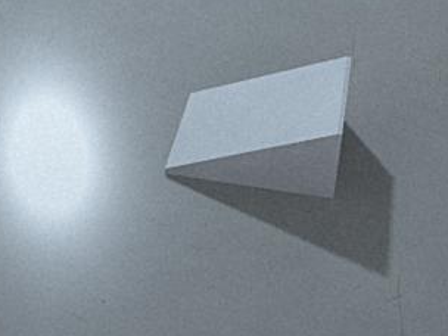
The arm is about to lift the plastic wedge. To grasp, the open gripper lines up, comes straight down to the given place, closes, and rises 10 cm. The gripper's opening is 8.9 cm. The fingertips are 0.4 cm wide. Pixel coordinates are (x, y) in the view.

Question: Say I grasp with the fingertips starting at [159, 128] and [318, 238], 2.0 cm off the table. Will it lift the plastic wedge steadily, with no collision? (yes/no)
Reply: no
